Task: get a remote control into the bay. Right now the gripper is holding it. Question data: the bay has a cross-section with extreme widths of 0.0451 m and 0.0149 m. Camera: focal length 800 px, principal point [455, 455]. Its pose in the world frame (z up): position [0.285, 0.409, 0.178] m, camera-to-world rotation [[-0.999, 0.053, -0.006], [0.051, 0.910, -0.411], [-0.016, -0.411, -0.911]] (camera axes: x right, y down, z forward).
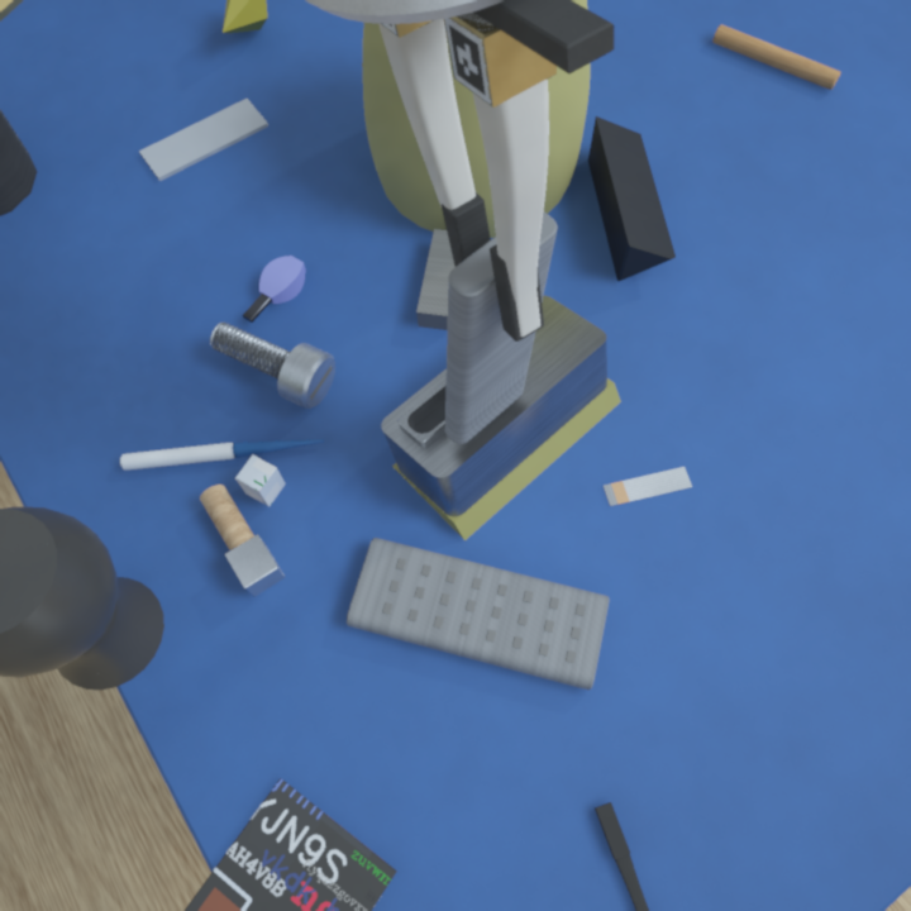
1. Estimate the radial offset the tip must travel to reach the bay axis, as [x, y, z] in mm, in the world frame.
[15.9, -9.9, -4.1]
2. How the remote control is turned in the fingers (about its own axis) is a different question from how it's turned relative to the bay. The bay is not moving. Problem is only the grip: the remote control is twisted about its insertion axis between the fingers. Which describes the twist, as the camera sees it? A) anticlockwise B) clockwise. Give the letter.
A
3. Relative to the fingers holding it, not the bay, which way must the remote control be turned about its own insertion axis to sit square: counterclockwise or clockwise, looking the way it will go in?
Clockwise
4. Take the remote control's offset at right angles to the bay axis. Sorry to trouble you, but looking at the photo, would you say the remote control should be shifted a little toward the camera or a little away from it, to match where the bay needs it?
away
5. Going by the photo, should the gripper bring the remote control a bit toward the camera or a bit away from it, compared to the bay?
A bit away from the camera, 12.7 mm.
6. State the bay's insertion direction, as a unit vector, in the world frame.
[-0.14, 0.17, -0.97]
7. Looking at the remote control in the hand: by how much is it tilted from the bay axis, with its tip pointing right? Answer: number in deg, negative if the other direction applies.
-9
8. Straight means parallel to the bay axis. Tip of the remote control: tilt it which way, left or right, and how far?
9° to the right
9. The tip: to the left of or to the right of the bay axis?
Right
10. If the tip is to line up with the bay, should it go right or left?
Left
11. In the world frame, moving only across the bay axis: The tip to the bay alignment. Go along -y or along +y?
-y
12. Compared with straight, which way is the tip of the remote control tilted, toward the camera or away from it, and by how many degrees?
Away from the camera, 12°
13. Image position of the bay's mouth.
[449, 399]
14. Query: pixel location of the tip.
[484, 410]
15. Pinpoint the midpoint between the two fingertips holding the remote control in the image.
[500, 304]
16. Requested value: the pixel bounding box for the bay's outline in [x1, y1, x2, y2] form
[407, 367, 489, 433]
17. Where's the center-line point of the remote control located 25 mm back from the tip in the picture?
[487, 383]
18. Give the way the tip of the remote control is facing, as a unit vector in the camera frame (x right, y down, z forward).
[-0.02, 0.40, 0.92]
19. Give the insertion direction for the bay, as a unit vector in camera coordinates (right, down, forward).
[0.17, 0.55, 0.82]
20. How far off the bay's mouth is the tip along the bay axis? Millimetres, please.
1.8 mm
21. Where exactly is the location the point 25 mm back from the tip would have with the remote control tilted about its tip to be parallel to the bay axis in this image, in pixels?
[476, 374]
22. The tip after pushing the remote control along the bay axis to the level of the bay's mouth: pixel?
[485, 412]
